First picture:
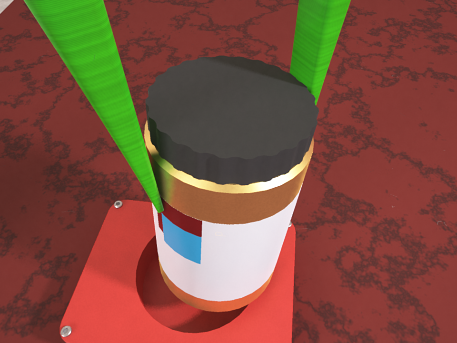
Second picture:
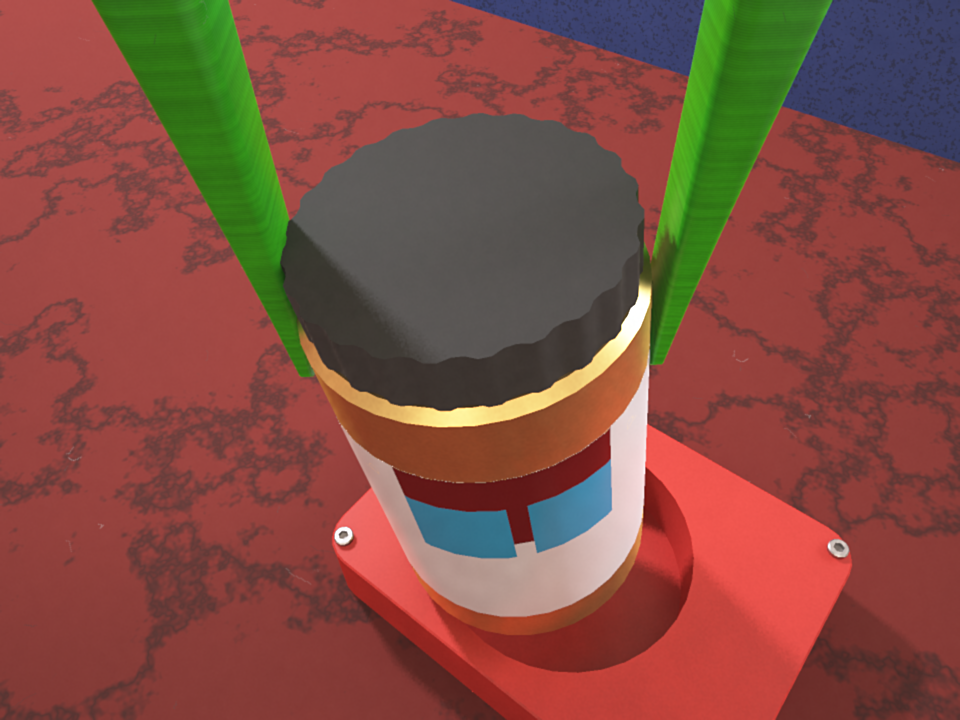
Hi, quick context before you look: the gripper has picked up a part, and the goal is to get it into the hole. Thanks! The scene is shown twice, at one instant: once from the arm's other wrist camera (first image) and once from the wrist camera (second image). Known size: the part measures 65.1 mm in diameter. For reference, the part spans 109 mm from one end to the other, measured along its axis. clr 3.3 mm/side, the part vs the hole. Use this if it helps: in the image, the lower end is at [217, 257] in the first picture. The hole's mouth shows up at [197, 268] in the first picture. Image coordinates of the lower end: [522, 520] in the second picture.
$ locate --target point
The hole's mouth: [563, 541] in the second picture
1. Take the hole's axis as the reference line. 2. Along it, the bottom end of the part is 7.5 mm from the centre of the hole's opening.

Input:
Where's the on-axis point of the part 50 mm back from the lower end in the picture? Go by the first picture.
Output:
[222, 202]
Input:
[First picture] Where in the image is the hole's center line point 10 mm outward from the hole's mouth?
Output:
[196, 260]
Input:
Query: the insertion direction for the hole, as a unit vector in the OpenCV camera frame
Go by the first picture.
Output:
[0.02, 0.64, 0.77]
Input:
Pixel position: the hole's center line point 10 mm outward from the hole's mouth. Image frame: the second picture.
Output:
[566, 525]
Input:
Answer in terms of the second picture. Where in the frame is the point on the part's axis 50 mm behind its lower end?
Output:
[500, 417]
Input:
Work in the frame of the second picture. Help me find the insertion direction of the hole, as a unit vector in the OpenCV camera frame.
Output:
[0.02, 0.64, 0.77]
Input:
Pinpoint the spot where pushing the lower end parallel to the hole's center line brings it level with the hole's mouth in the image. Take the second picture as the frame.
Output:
[521, 532]
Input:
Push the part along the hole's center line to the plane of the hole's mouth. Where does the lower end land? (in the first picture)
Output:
[217, 263]
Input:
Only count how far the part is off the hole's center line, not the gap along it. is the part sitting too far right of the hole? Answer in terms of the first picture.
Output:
yes
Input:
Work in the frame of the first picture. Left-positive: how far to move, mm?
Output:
12.1 mm
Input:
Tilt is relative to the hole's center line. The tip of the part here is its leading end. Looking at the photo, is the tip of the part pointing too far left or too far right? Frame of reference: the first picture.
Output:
It's pointing too far left.
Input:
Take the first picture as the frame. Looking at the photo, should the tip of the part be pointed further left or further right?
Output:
It should be pointed further right.
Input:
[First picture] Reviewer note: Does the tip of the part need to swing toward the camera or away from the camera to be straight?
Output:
The tip needs to swing 3° away from the camera.
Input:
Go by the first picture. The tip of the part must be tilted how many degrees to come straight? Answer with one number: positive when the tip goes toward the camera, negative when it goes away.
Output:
-3°
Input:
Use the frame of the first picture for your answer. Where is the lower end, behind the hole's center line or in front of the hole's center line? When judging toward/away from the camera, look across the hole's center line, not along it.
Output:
Behind
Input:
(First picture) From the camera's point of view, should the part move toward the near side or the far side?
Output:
Toward the near side.
